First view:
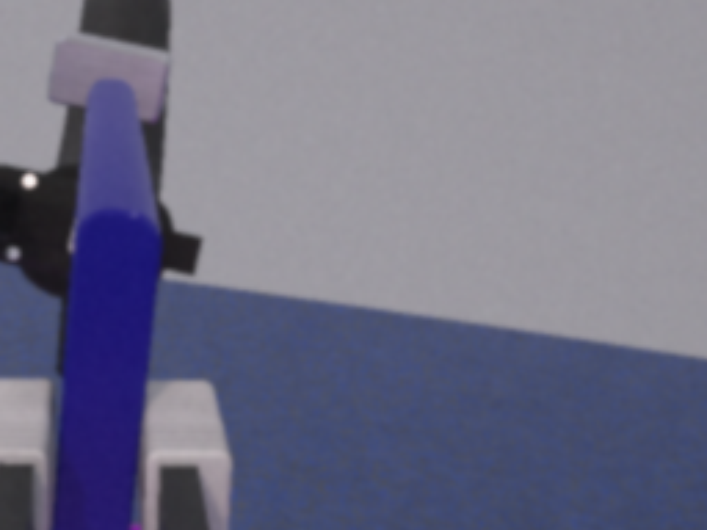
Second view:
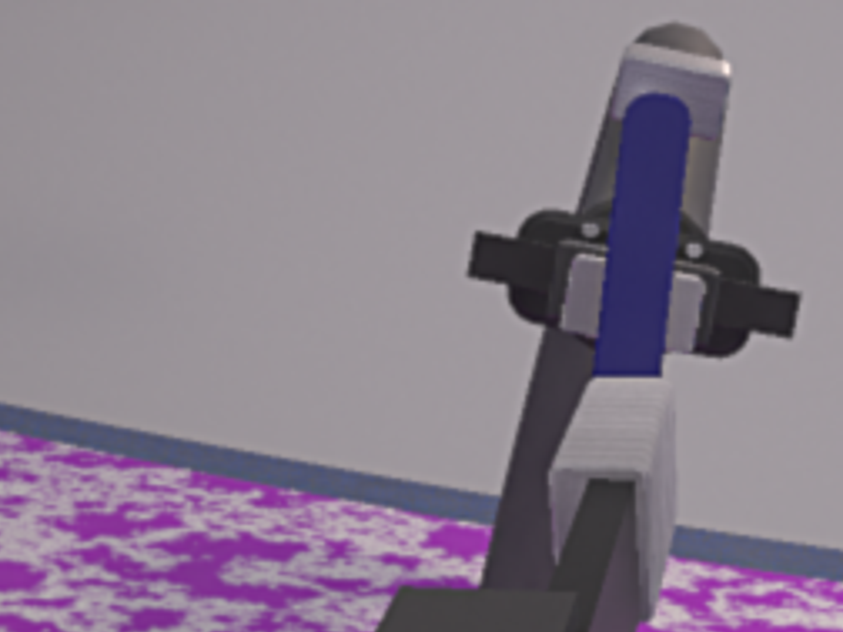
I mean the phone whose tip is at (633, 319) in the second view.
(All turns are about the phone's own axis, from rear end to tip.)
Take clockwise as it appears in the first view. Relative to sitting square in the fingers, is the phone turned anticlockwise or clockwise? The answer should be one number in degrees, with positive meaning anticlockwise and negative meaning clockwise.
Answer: -4
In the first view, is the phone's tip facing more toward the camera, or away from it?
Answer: away
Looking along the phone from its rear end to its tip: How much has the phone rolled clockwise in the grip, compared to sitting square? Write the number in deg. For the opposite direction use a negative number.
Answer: 4
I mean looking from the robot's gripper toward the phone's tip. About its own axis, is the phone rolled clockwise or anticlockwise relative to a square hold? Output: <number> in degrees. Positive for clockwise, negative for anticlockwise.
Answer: 4
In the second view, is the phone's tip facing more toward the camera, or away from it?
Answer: toward
